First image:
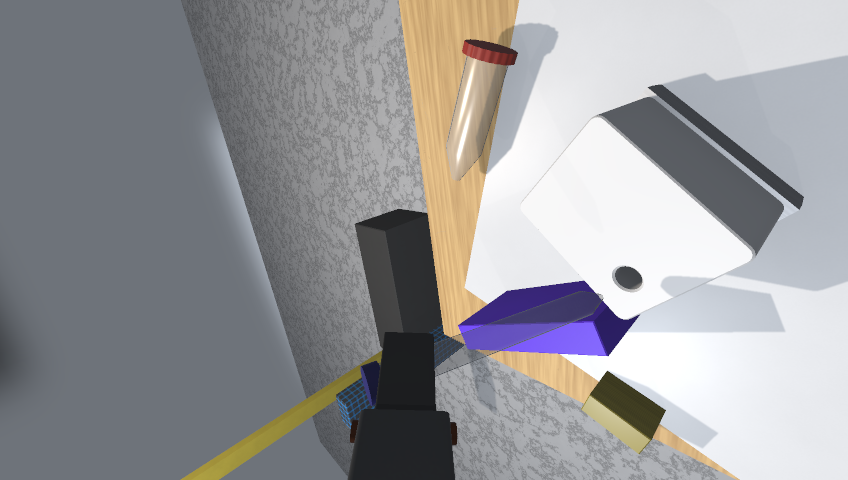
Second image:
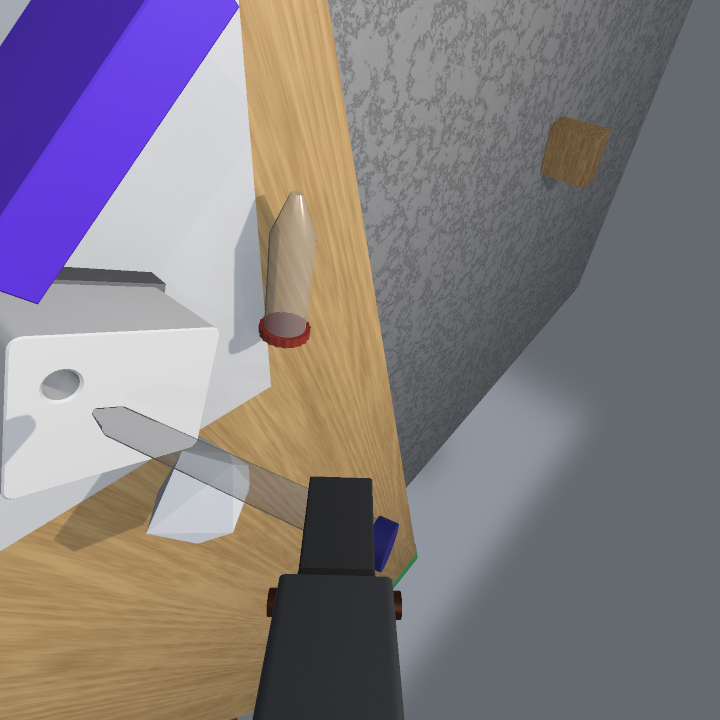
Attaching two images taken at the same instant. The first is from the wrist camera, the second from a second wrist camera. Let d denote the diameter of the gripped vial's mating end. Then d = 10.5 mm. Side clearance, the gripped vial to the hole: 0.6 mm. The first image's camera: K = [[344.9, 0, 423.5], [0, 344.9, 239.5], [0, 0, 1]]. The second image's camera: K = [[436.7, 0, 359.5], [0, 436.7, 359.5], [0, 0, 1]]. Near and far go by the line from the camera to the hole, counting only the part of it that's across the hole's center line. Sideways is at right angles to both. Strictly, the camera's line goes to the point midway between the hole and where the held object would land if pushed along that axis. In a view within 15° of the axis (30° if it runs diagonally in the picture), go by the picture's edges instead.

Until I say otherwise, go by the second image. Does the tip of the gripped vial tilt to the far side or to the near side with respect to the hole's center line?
Near side
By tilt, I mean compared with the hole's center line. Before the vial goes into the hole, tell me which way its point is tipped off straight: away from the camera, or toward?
Toward
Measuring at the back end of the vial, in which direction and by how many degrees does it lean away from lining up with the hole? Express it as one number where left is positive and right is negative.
-16°
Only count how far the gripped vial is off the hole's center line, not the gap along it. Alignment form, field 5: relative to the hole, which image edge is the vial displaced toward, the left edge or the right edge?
Right edge
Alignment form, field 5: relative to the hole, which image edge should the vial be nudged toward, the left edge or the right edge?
Left edge
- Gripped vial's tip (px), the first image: (600, 296)
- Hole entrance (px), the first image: (627, 278)
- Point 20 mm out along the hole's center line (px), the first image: (606, 299)
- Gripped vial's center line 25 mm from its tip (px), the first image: (555, 314)
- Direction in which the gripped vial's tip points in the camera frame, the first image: [0.91, -0.22, 0.36]
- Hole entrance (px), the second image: (62, 386)
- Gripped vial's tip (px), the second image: (95, 412)
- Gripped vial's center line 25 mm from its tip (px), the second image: (154, 438)
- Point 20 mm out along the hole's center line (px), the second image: (87, 415)
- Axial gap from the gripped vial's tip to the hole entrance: 21 mm
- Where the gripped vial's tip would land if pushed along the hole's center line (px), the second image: (69, 383)
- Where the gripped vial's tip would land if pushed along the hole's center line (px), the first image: (622, 276)
